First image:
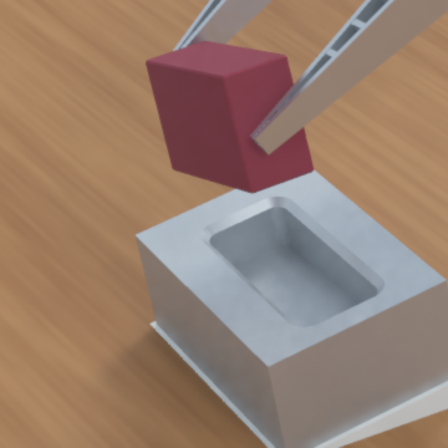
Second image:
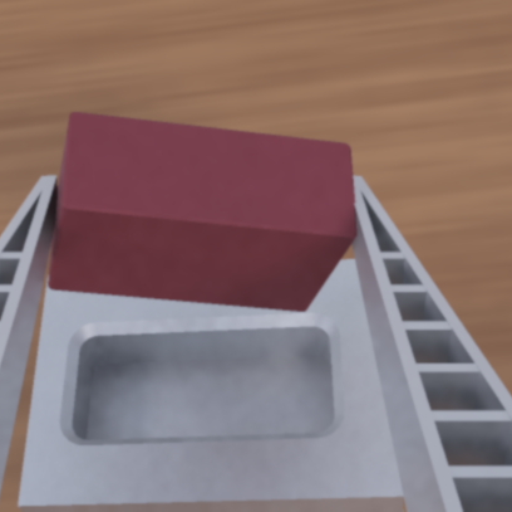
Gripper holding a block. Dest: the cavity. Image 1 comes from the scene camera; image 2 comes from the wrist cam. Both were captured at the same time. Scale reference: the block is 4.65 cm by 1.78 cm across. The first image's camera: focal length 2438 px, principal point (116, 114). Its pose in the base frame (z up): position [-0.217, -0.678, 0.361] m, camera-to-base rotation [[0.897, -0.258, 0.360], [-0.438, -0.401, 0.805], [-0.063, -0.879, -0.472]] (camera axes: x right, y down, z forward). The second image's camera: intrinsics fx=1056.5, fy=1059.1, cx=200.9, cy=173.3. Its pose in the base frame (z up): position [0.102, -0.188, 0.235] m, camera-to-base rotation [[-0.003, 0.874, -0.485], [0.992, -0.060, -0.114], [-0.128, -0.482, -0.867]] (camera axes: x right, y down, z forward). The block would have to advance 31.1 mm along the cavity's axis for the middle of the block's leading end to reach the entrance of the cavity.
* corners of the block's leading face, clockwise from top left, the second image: (57, 204), (300, 228), (304, 311), (50, 288)

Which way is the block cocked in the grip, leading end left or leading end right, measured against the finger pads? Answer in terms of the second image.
left

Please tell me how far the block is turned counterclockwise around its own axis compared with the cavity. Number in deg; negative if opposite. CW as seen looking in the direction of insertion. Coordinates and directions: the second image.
1

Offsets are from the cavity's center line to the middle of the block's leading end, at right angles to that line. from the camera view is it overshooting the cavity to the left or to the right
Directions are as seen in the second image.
to the right

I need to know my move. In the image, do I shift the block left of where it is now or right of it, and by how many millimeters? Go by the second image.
Left of it, 2 mm
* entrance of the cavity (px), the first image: (290, 259)

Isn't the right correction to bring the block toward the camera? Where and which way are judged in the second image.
Yes

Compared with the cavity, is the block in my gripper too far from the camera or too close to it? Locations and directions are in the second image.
It's too far from the camera.

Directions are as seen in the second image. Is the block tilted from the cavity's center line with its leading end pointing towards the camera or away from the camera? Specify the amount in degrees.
10° away

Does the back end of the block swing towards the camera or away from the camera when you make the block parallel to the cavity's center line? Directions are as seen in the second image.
away
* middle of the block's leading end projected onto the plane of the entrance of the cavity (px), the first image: (262, 271)
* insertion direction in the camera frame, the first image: [0.20, 0.83, 0.52]
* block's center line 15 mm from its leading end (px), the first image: (227, 113)
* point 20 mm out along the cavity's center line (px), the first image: (277, 195)
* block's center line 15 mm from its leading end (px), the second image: (196, 217)
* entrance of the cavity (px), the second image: (201, 377)
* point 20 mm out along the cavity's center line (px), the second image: (187, 327)
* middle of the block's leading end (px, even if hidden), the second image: (180, 257)
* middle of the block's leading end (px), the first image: (241, 171)
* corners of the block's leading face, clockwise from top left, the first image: (173, 170), (231, 149), (313, 171), (252, 193)
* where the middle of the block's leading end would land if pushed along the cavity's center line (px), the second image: (202, 341)

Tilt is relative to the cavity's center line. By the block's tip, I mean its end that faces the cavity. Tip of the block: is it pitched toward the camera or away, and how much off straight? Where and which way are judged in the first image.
Toward, 19°

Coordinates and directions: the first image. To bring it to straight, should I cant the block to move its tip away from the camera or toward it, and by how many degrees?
Tip away from the camera, 19°

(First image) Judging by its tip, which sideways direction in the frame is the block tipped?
Right

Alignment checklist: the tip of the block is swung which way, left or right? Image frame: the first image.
right
